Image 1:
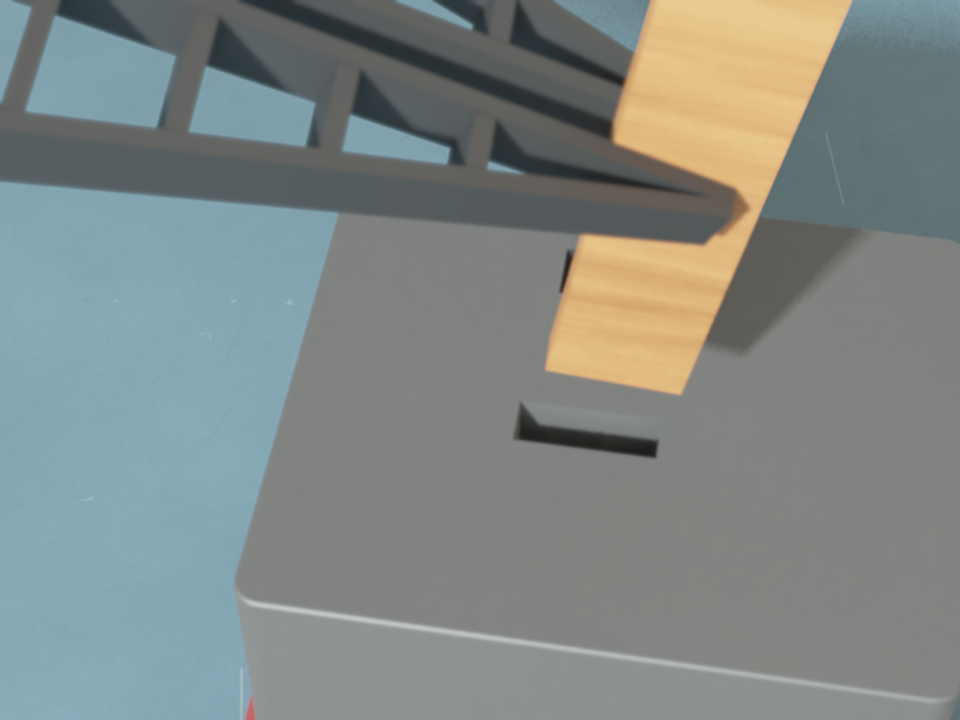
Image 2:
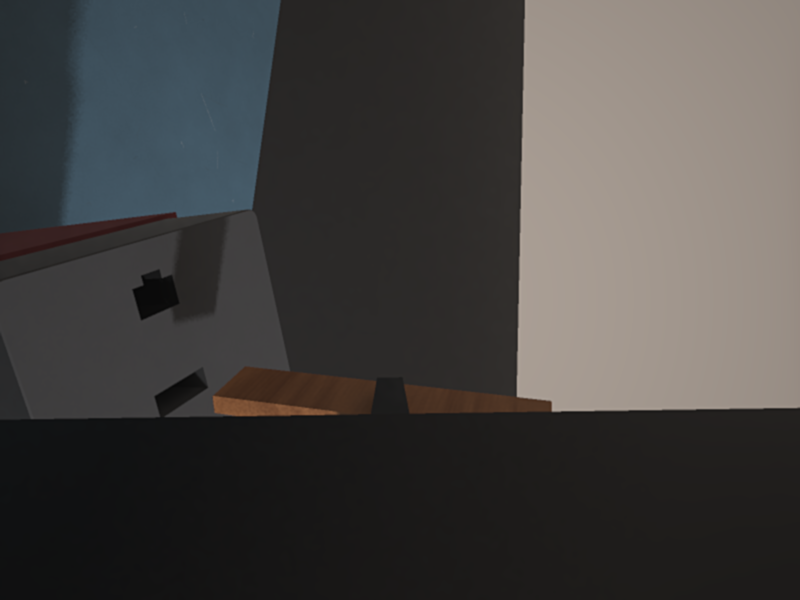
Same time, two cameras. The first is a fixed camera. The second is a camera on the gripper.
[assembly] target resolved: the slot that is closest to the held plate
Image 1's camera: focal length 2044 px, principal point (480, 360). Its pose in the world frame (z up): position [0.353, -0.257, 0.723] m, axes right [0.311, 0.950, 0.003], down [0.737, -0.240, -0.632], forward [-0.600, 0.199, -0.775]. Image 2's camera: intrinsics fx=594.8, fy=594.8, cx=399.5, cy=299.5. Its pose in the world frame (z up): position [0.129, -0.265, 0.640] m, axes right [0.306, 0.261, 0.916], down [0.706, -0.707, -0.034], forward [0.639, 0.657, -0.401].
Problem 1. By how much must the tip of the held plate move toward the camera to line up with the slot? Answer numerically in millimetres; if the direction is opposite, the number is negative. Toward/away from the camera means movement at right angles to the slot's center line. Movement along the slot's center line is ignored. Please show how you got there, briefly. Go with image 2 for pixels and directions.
Image 2: tip at (229, 388), slot at (182, 391)
Image 1: tip at (614, 366), slot at (587, 429)
Let g be the gap along the axis, d the offset away from image 2's camera, and s the offset downward in image 2
s ≈ -1.2 mm
In image 2 it looks 10.4 mm out along the axis: 0.73 g + 0.69 d = 10.4
In image 1 it looks 7.3 mm out along the axis: 0.61 g - 0.41 d - 0.68 s = 7.3
Solving: g = 12.1 mm, d = 2.2 mm
So: 2.2

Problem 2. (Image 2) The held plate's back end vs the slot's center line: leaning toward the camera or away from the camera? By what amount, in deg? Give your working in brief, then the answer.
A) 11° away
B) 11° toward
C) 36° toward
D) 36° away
If it were straight, the held plate would be seen about 51° from end-on
It's seen about 62° from end-on
Its back end leans 62 - 51 = 11° away from the camera, so its tip points toward the camera
So: A

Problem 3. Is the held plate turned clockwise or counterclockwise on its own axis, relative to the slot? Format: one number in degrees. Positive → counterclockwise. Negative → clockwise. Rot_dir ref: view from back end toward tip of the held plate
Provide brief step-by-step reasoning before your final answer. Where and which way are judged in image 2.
Across its tip, its midline runs from (228, 380) to (230, 396)
Matched to the slot, that would run from (229, 380) to (230, 396)
So it's rolled about 2° counterclockwise
So: 2

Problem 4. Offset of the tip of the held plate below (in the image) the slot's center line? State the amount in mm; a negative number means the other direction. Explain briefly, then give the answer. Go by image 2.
Tip at (229, 388), slot at (182, 391)
Gap along the axis ≈ 12.2 mm
Pushed straight in, it lands at (189, 387)
Its miss has a component of 4.8 px up in the image
Scale that way ≈ 4.18 px/mm
Offset = 4.8 / 4.18 = 1.1 mm
So: -1.1
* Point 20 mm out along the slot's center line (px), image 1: (595, 317)
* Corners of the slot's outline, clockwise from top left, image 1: (520, 400), (661, 419), (656, 458), (512, 439)
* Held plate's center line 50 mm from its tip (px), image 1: (710, 103)
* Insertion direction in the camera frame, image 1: [0.00, 0.63, 0.78]
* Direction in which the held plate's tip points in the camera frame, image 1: [-0.12, 0.48, 0.87]
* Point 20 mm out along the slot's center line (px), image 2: (250, 394)
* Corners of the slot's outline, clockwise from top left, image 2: (154, 396), (202, 366), (208, 387), (160, 419)
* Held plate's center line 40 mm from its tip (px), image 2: (393, 408)
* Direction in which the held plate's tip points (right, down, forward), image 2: [-0.97, -0.08, 0.23]
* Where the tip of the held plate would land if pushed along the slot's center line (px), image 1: (609, 432)

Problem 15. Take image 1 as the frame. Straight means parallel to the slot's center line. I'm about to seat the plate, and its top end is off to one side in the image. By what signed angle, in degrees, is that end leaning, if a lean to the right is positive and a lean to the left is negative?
7°

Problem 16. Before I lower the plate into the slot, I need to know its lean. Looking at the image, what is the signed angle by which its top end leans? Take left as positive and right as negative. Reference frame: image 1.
-7°
